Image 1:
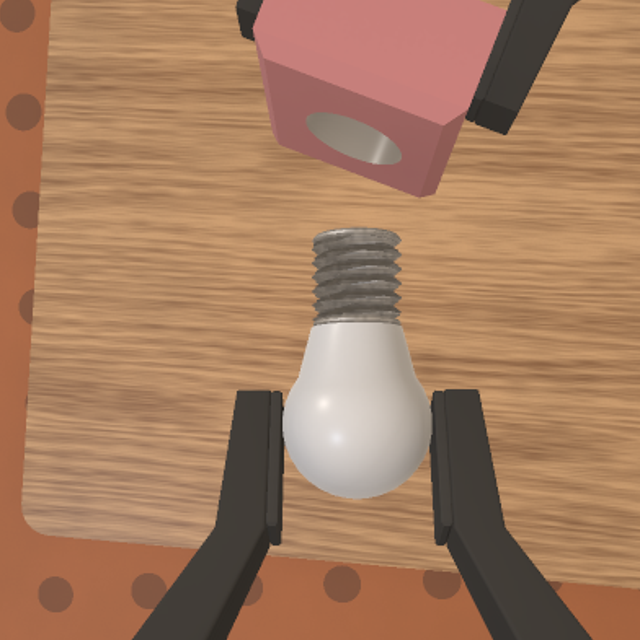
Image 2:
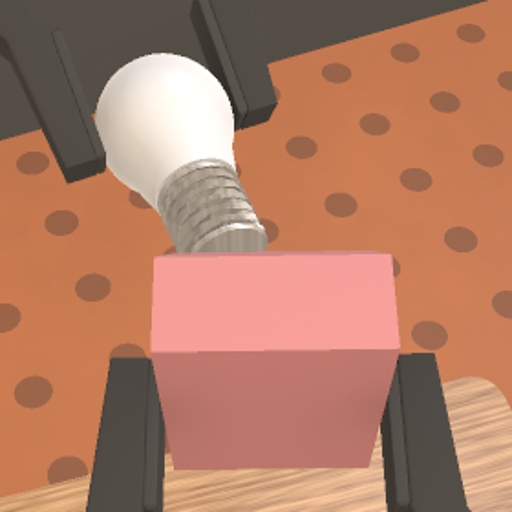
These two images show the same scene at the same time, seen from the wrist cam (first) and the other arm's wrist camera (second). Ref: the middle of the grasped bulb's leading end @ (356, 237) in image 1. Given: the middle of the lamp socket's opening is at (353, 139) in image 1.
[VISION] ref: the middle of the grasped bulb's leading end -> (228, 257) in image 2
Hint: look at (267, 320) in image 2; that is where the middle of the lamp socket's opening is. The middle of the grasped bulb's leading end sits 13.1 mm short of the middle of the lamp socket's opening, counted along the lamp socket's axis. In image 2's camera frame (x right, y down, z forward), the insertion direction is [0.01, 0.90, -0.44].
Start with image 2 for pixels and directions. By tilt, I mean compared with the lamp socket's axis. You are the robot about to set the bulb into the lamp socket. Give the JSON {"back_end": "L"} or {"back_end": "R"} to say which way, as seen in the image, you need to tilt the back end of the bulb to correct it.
{"back_end": "R"}

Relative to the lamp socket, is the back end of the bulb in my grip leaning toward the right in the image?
No

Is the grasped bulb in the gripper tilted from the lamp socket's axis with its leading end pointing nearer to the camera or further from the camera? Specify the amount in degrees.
nearer, 2°

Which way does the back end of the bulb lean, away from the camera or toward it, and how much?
Away from the camera, 2 degrees.

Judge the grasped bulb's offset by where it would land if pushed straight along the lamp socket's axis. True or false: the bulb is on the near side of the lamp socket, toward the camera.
False

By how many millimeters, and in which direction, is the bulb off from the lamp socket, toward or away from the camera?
2.6 mm away from the camera
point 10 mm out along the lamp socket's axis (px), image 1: (329, 200)
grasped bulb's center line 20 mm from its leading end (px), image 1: (356, 366)
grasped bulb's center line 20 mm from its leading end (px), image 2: (183, 165)
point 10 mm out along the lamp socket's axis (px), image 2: (266, 263)
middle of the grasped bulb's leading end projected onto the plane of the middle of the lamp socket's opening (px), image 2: (228, 330)
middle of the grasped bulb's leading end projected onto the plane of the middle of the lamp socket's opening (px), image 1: (387, 158)

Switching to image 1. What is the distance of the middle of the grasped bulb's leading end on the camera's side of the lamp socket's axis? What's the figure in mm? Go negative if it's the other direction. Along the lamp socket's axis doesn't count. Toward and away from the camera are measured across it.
-2.1

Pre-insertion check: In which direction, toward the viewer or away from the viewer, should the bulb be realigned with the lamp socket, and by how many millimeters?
Toward the viewer, 2.1 mm
